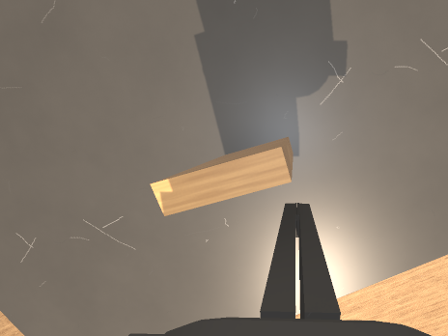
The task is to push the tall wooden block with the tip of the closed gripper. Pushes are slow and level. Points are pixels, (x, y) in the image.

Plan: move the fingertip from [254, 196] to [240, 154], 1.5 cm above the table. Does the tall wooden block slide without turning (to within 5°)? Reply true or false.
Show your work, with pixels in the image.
In the image, it goes mostly up.
The center of mass is at [246, 163]. Projected to the push's height, it's at [256, 156].
The push's line passes left of the center of mass.
Pushing up, left of the center of mass, turns it clockwise.
Answer: false
